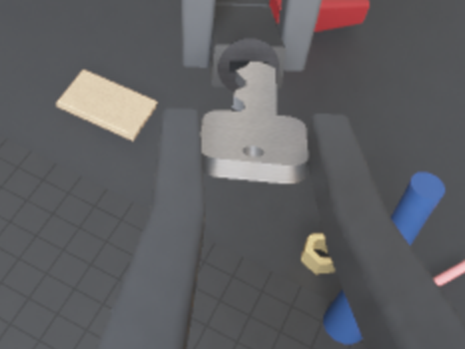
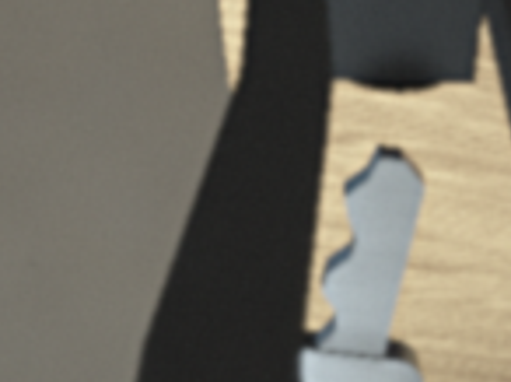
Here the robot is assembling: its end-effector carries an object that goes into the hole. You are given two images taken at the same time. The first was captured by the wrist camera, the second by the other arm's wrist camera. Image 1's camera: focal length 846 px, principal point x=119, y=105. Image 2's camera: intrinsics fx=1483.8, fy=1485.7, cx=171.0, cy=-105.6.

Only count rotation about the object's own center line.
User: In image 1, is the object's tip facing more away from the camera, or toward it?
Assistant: away
